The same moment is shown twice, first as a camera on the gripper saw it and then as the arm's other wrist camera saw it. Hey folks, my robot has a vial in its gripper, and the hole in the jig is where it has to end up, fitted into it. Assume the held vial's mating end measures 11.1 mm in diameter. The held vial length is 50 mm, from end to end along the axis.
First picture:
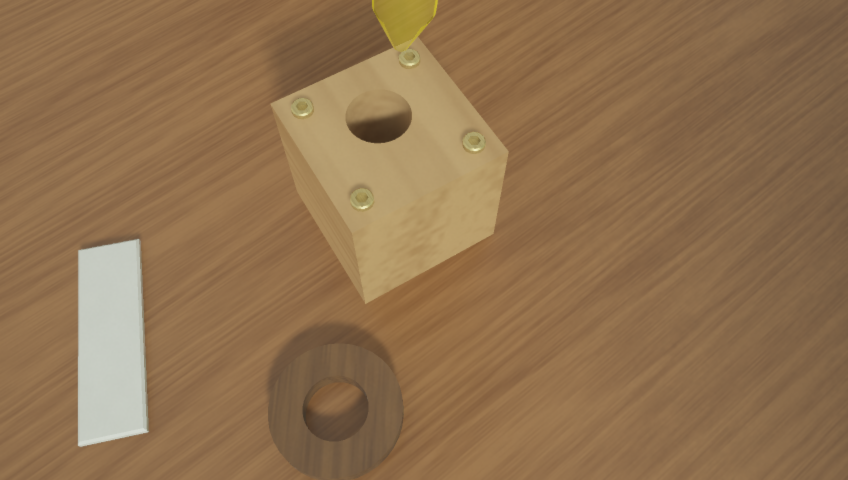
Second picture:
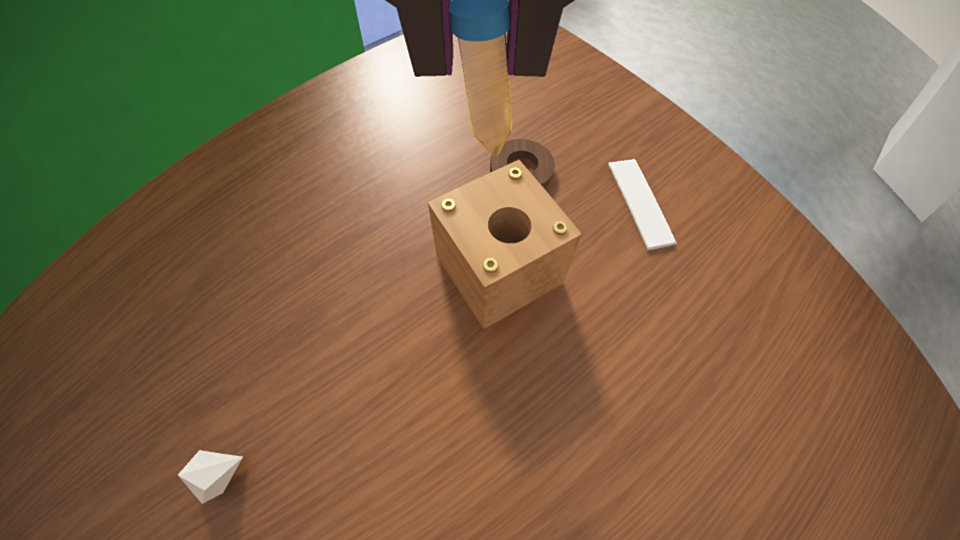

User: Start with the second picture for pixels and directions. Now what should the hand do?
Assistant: Tilt the vial's rear end 5 degrees right, pivoting on its tip. Shift the vial 6.4 mm right and 6.0 mm closer to the camera. Then slide it straight in.
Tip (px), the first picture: [400, 45]
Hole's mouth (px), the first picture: [378, 115]
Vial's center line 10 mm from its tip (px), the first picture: [404, 5]
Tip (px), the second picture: [494, 152]
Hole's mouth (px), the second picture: [509, 224]
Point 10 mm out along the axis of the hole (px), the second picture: [511, 207]
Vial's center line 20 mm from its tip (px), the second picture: [489, 101]
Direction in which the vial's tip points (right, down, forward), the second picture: [0.09, 0.46, 0.88]
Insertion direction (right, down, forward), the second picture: [0.00, 0.46, 0.89]
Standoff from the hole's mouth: 29.5 mm
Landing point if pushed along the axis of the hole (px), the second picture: [492, 209]
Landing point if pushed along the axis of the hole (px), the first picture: [404, 139]
